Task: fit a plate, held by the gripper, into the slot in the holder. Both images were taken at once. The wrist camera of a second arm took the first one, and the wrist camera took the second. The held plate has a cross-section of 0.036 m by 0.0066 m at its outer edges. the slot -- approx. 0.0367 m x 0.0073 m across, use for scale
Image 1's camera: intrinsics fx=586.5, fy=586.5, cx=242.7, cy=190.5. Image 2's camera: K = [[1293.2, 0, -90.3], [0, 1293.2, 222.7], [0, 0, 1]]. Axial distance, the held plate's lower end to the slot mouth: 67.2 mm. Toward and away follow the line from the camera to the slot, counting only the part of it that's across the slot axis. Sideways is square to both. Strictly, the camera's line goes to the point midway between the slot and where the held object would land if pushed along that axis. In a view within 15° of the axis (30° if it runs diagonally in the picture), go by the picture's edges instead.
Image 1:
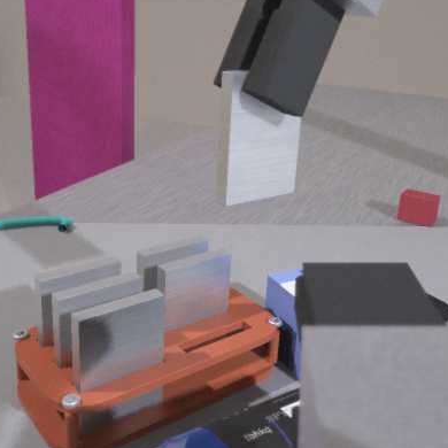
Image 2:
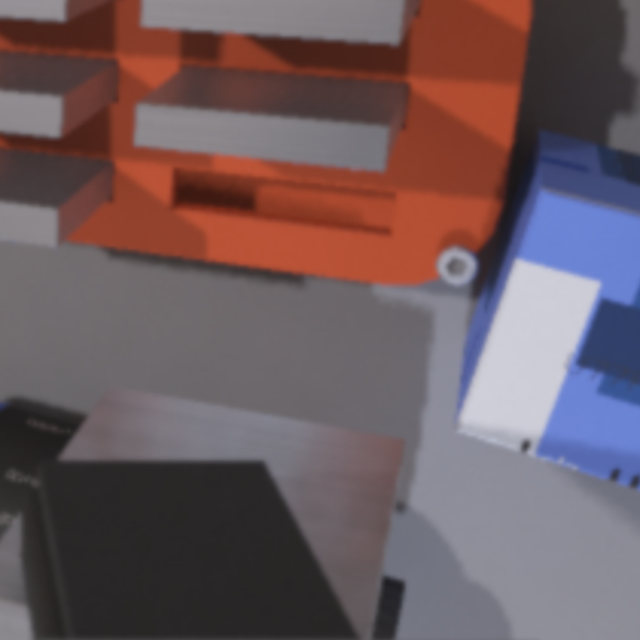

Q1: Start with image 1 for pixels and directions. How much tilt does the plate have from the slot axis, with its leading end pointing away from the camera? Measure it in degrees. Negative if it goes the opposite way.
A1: 0
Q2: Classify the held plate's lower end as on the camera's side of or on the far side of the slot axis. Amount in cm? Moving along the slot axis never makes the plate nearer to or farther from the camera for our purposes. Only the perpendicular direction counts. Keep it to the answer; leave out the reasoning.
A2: camera's side, 0.32 cm
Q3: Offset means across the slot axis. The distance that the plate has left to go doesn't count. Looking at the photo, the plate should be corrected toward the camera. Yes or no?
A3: No
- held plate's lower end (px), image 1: (256, 196)
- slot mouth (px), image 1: (216, 335)
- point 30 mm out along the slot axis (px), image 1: (219, 274)
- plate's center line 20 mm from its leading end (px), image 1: (259, 149)
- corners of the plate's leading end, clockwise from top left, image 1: (215, 201), (283, 188), (293, 192), (225, 206)
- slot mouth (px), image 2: (279, 200)
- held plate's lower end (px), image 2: (249, 434)
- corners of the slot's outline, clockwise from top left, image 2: (173, 167), (396, 192), (391, 235), (171, 207)
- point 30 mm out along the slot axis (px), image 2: (246, 253)
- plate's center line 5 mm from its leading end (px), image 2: (241, 452)
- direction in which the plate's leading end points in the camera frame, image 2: [0.41, -0.28, 0.87]
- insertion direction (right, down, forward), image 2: [0.41, -0.28, 0.87]
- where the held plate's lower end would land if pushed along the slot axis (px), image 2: (322, 267)
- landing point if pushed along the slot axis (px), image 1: (245, 341)
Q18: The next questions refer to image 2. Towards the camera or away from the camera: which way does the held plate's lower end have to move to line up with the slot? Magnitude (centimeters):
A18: towards, 0.75 cm
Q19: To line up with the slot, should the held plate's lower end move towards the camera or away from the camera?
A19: towards
